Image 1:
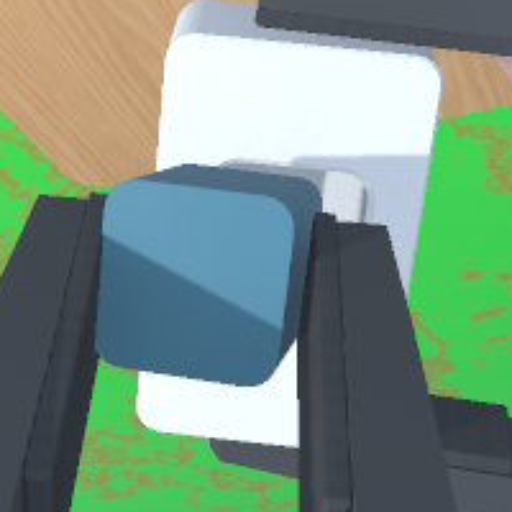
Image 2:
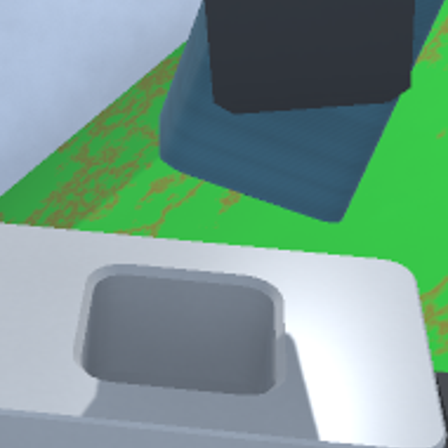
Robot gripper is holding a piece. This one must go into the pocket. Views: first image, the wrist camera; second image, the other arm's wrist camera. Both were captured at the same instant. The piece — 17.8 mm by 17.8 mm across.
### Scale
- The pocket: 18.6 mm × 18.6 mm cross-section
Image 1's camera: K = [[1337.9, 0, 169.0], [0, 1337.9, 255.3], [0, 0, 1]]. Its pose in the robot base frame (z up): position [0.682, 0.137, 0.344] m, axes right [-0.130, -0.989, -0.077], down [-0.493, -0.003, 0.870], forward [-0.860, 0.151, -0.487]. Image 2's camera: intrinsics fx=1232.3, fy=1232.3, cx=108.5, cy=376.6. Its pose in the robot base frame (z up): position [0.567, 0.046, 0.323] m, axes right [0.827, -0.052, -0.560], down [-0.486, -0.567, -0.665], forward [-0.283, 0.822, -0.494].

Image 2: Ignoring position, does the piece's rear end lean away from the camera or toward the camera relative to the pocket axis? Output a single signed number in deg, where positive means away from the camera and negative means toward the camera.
+10

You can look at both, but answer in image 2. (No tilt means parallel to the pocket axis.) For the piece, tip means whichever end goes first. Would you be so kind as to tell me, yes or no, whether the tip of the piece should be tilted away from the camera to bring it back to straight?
Yes

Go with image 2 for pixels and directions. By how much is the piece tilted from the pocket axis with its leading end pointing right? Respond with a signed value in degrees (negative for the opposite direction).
-14

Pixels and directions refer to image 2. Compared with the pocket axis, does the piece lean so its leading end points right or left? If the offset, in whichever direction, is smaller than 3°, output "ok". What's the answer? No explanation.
left

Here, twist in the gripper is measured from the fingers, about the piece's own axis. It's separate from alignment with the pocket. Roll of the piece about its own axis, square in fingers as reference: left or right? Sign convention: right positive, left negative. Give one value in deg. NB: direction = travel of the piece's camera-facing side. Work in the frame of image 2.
-1

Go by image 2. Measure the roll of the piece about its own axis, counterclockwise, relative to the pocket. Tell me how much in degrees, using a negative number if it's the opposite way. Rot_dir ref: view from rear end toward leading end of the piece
+1

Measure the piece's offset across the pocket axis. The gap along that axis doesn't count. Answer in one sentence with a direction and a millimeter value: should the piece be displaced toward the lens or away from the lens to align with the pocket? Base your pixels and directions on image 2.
It should be displaced 6.0 mm toward the lens.

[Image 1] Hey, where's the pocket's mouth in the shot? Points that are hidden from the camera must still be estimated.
x=284, y=241

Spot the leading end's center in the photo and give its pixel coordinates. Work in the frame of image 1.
x=235, y=250

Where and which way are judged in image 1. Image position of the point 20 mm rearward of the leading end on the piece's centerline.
x=200, y=276

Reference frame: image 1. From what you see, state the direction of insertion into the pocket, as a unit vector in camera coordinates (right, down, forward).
[0.08, -0.40, 0.91]

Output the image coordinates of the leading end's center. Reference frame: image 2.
x=247, y=164

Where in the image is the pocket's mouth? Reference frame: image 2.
x=181, y=325

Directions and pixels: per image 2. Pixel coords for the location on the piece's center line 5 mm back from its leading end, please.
x=267, y=115

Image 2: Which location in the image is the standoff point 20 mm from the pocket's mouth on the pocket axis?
x=202, y=140

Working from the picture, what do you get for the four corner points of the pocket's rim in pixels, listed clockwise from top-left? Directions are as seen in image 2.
x=96, y=265, x=275, y=282, x=278, y=393, x=77, y=373

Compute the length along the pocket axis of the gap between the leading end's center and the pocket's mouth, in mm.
15.0 mm

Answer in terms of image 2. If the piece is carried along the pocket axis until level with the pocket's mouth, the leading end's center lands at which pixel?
x=229, y=296

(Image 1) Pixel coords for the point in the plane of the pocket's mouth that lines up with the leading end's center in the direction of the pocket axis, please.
x=240, y=201
